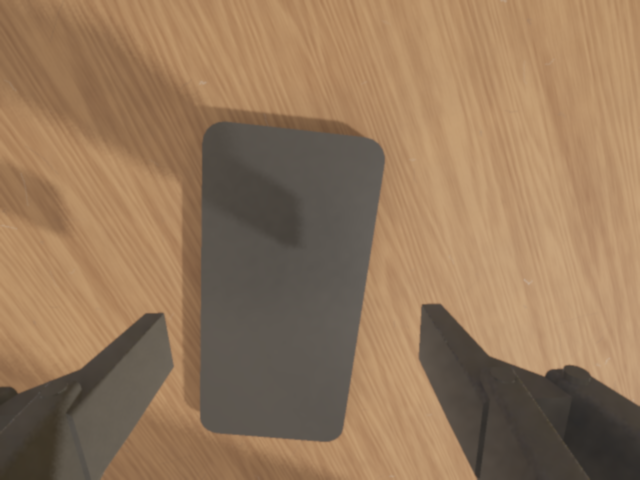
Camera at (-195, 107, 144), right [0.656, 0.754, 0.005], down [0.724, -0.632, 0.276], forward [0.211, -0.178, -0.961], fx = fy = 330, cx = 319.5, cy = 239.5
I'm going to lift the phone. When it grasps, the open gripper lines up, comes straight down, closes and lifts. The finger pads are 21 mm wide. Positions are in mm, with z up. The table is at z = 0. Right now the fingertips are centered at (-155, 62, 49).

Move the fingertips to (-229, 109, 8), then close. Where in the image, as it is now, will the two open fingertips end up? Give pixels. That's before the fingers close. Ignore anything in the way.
(152, 73) and (373, 65)

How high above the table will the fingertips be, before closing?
8 mm

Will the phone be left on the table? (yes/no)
yes
